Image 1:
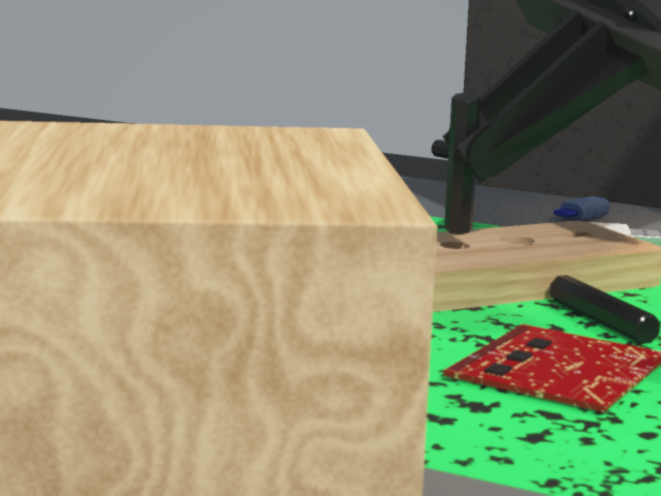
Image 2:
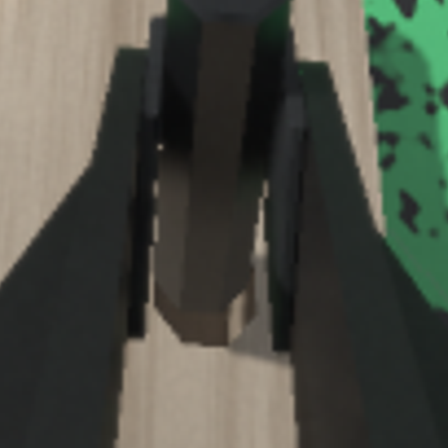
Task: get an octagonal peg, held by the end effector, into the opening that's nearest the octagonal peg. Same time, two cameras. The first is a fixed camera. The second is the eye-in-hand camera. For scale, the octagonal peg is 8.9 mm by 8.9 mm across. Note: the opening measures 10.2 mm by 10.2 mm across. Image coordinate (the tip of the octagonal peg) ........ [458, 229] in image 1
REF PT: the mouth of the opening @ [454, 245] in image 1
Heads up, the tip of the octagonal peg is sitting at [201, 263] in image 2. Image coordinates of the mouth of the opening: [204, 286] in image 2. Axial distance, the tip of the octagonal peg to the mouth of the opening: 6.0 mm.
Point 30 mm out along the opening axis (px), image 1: [460, 159]
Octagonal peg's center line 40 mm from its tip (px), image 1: [464, 119]
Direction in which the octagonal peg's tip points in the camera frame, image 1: [-0.01, 0.90, 0.44]
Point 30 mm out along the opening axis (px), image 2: [289, 175]
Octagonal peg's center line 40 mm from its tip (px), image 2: [225, 24]
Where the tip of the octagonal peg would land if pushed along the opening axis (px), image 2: [187, 282]
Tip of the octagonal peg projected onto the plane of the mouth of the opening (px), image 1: [457, 246]
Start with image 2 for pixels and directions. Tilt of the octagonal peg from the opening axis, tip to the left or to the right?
Right
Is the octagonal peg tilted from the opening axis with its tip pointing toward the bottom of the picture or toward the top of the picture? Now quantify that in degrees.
Down, 7°
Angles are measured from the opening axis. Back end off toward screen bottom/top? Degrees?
Toward screen top, 7°
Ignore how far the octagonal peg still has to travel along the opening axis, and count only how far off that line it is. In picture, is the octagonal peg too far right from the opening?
No
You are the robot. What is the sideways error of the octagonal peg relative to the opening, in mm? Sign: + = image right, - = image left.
-1.7 mm
